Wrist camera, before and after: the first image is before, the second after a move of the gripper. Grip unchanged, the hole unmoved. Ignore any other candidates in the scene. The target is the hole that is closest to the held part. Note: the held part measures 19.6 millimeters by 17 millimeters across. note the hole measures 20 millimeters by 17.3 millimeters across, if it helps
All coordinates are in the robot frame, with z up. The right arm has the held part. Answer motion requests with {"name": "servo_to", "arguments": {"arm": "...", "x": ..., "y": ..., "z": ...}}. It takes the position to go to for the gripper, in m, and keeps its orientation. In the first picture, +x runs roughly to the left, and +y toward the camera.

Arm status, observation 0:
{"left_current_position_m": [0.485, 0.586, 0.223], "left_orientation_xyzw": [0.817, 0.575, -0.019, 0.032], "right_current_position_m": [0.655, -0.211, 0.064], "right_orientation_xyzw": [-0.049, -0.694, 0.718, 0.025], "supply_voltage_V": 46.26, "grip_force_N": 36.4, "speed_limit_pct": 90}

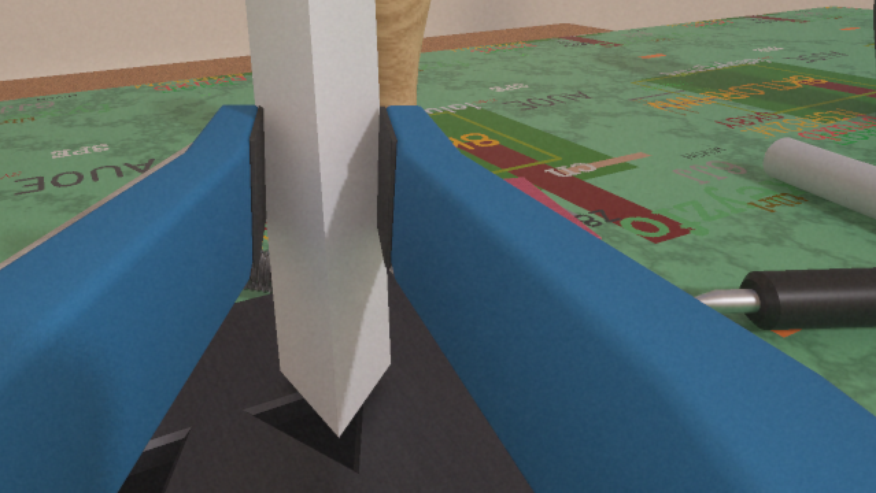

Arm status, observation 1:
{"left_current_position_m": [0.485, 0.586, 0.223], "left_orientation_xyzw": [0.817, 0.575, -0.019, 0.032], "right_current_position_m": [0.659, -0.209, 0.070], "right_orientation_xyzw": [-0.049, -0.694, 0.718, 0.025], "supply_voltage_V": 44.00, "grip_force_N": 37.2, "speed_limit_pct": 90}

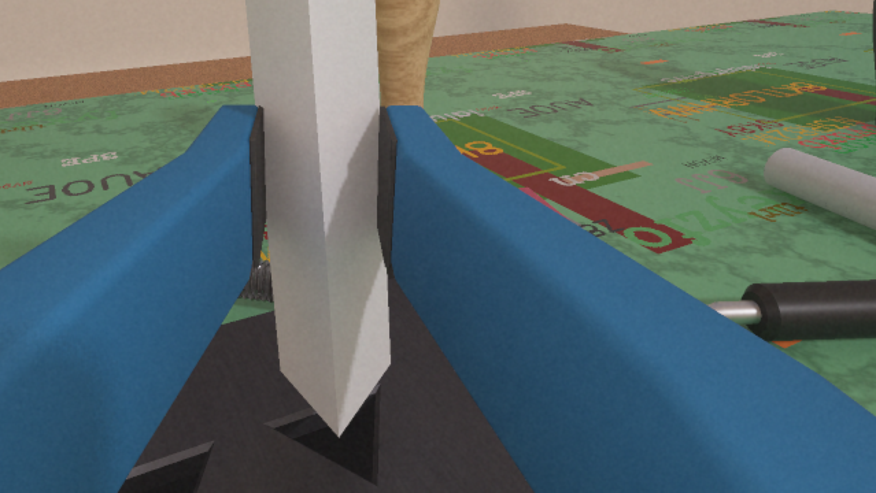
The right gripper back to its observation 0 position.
{"name": "servo_to", "arguments": {"arm": "right", "x": 0.655, "y": -0.211, "z": 0.064}}
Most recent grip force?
37.2 N
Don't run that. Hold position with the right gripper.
{"name": "servo_to", "arguments": {"arm": "right", "x": 0.659, "y": -0.209, "z": 0.070}}
